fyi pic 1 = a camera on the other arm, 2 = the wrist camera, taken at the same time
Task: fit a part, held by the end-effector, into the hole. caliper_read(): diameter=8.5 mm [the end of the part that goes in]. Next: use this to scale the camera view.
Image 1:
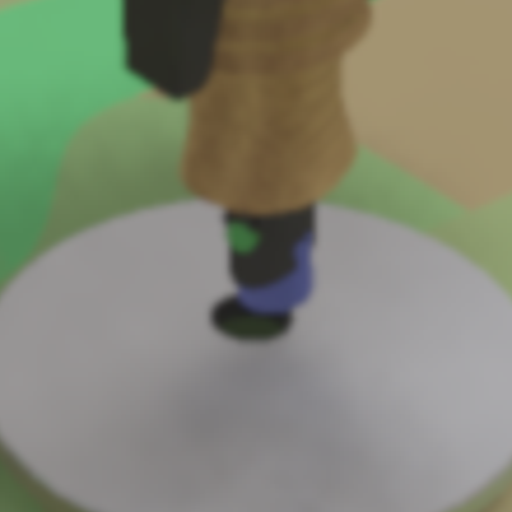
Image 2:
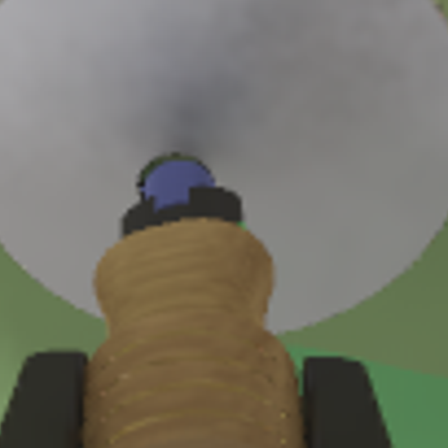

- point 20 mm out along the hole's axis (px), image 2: [172, 285]
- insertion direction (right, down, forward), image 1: [-0.06, 0.76, 0.65]
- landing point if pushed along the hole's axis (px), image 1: [273, 332]
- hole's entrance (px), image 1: [251, 316]
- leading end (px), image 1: [275, 290]
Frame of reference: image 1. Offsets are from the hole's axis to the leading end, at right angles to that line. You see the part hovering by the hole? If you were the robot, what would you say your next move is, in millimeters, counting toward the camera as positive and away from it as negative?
-3 mm
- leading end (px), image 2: [179, 187]
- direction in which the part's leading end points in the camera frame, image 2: [-0.02, -0.71, 0.70]
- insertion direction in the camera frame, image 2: [0.03, -0.68, 0.74]
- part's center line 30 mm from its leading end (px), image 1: [263, 51]
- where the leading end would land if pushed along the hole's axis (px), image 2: [180, 160]
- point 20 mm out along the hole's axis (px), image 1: [256, 165]
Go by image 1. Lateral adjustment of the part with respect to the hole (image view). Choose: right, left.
Left
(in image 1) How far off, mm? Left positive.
-2 mm
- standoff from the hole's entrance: 6 mm
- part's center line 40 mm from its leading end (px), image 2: [192, 431]
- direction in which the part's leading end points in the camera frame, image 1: [0.01, 0.76, 0.65]
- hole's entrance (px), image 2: [176, 185]
